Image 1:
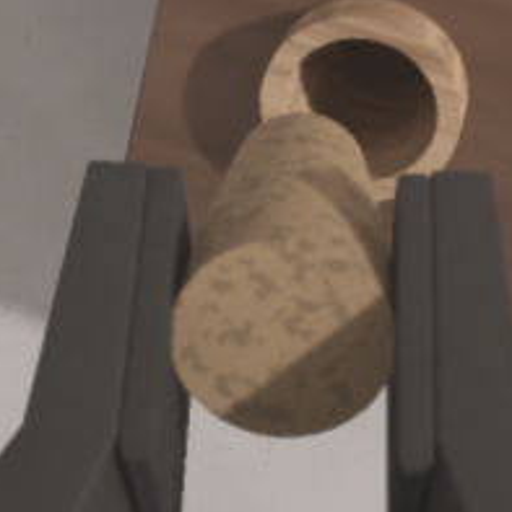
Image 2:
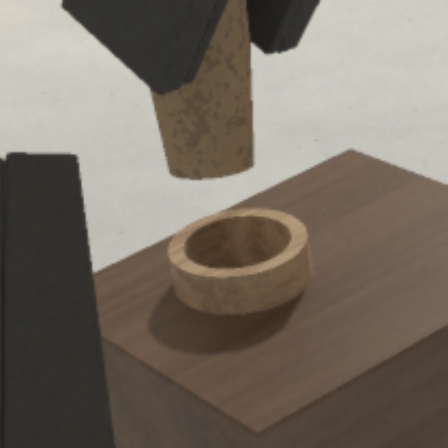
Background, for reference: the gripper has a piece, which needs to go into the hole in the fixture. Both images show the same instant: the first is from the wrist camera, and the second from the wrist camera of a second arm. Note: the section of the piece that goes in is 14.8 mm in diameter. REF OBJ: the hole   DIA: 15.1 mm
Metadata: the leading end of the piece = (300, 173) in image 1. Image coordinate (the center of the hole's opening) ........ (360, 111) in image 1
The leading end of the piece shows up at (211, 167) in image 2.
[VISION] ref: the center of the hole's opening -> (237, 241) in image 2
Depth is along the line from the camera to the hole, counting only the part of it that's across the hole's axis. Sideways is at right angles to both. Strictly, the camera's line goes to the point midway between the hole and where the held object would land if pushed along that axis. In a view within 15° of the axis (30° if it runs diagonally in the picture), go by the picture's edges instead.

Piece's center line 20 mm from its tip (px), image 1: (290, 267)
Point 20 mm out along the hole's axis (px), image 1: (321, 205)
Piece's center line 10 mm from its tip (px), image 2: (202, 95)
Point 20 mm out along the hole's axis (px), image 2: (213, 109)
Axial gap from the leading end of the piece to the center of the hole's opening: 12.9 mm
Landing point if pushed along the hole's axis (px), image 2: (227, 253)
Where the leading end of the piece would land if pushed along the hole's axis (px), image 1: (326, 115)
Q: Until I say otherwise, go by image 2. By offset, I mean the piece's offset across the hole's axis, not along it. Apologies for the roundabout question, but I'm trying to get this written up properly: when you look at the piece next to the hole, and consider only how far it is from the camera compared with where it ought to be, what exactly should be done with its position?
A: Move it farther from the camera
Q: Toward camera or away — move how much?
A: 2.9 mm away from the camera.
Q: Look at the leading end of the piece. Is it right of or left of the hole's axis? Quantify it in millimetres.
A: 1.7 mm left
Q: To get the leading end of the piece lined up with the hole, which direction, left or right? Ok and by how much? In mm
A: 1.7 mm right
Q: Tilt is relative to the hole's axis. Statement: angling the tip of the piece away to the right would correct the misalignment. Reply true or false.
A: true
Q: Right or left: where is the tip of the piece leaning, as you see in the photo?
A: left
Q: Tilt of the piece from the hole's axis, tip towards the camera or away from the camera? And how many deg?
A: 10.3 deg towards
